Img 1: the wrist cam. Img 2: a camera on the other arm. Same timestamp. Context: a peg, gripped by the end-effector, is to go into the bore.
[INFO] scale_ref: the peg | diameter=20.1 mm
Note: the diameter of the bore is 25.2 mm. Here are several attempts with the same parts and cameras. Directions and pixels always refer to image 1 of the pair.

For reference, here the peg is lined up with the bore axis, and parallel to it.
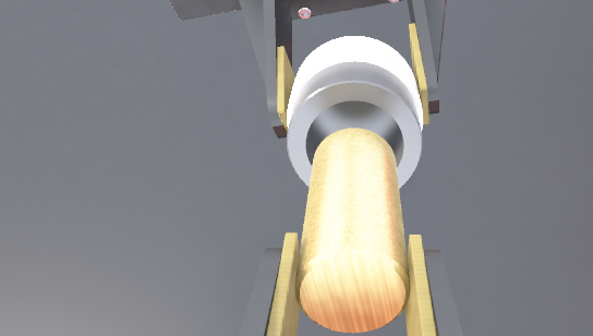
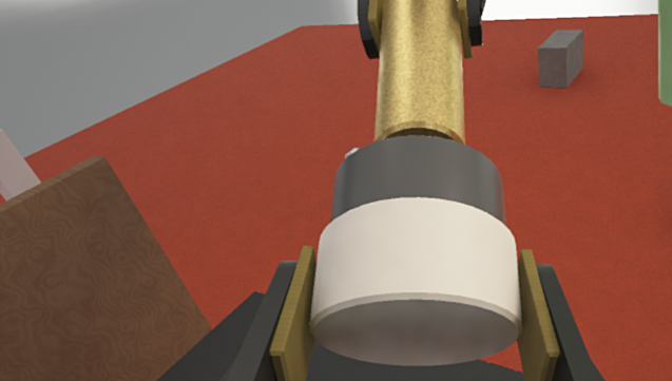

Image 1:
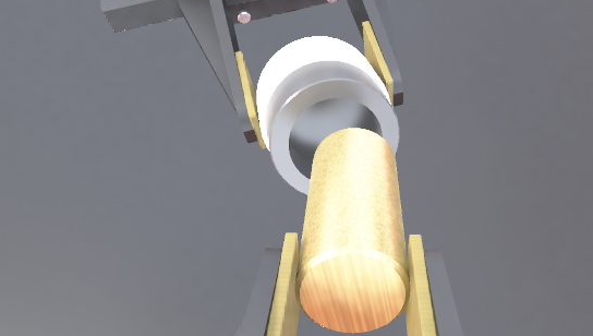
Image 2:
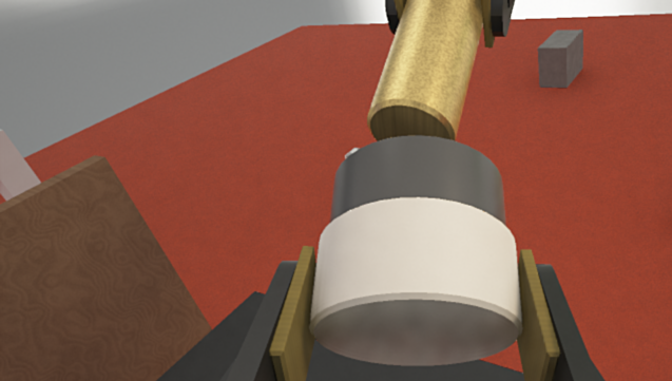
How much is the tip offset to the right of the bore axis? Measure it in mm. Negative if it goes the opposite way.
2.3
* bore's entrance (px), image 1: [336, 143]

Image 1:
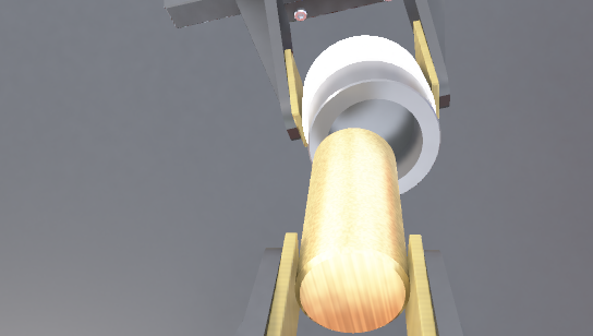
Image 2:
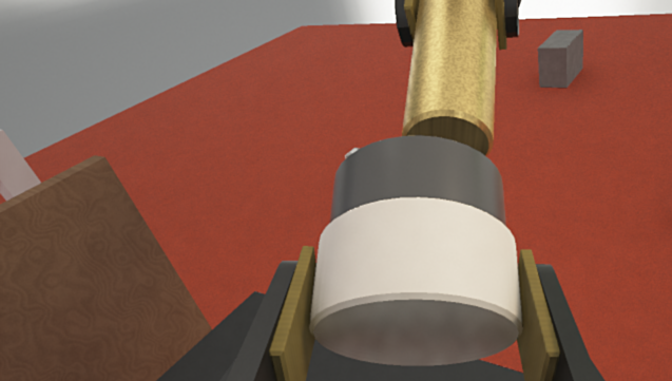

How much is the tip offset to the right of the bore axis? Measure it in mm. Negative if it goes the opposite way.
-6.0

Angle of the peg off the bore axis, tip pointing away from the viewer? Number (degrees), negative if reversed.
1
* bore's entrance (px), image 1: [375, 145]

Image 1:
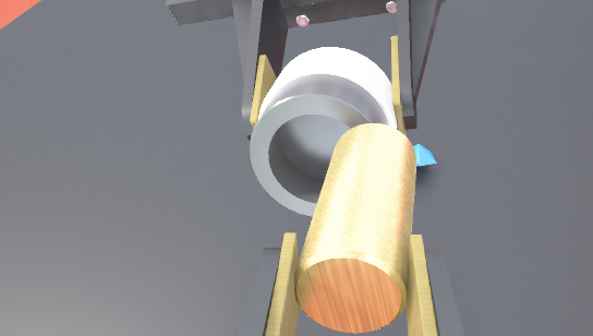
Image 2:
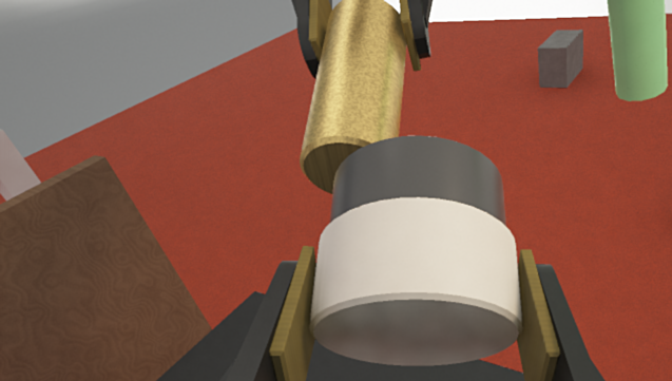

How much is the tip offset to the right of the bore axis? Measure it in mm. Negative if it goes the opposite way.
13.6

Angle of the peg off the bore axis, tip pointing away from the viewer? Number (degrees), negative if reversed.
-3
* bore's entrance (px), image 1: [317, 161]

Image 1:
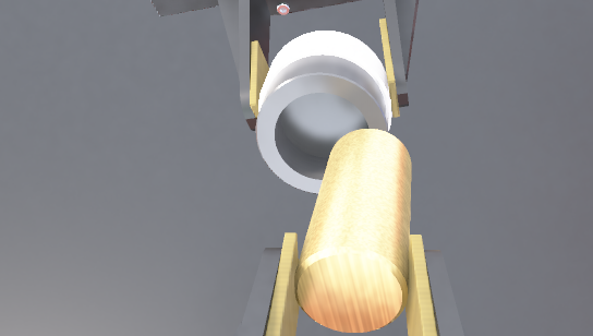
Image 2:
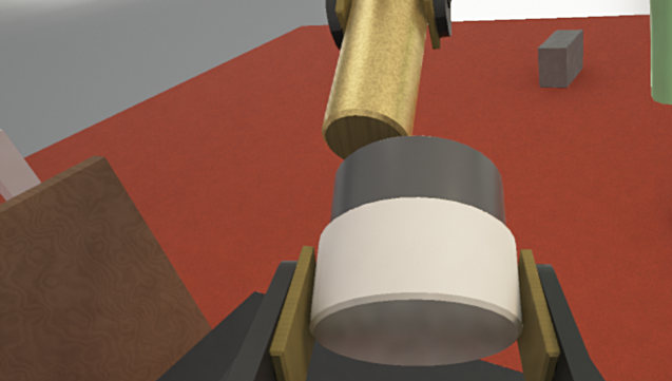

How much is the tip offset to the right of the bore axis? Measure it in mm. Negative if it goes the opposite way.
12.4
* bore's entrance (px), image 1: [322, 138]
